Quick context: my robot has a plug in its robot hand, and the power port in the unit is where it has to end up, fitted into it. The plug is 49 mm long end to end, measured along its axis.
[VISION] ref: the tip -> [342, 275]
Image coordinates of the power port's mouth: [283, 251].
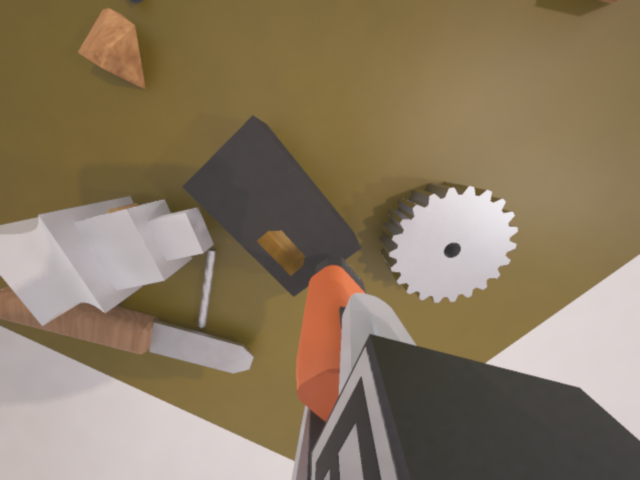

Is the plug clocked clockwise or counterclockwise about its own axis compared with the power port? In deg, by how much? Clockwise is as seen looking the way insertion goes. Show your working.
Across its tip, its midline runs from [332, 282] to [352, 268]
Matched to the power port, that would run from [332, 282] to [352, 269]
So it's rolled about 1° counterclockwise
Answer: Counterclockwise, 1 degree
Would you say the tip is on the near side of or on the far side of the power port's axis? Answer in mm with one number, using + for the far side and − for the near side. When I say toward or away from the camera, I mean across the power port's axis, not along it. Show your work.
Tip at [342, 275], power port at [283, 251]
Gap along the axis ≈ 6.8 mm
Pushed straight in, it lands at [340, 267]
Its miss has a component of 12.4 px to the far side
Scale that way ≈ 2.2 px/mm
Offset = 12.4 / 2.2 = 5.6 mm
Answer: 5.6
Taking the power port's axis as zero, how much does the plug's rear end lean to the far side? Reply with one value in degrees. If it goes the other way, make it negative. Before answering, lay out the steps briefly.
If it were straight, the plug would be seen about 30° from end-on
It's seen about 31° from end-on
Its rear end leans 31 - 30 = 1° to the far side, so its tip points to the near side
Answer: 1
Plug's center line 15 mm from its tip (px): [344, 299]
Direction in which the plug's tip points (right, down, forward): [0.04, -0.36, 0.93]
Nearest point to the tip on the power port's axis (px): [280, 258]
